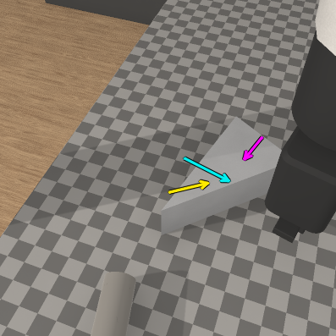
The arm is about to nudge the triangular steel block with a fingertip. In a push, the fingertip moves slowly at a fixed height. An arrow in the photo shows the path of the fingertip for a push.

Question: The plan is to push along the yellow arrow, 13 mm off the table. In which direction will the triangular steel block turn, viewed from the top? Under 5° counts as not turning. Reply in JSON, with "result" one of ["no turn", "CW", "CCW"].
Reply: {"result": "CCW"}
